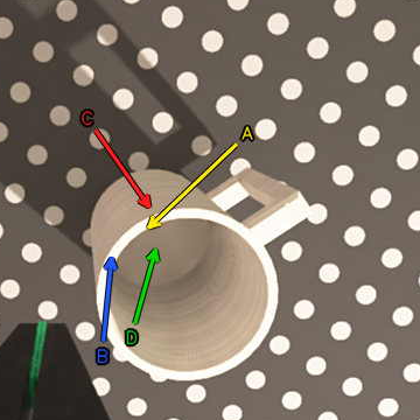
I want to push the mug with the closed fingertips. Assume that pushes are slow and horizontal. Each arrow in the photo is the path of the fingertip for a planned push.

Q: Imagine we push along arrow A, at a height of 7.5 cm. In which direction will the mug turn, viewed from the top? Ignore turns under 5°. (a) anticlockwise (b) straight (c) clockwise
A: a
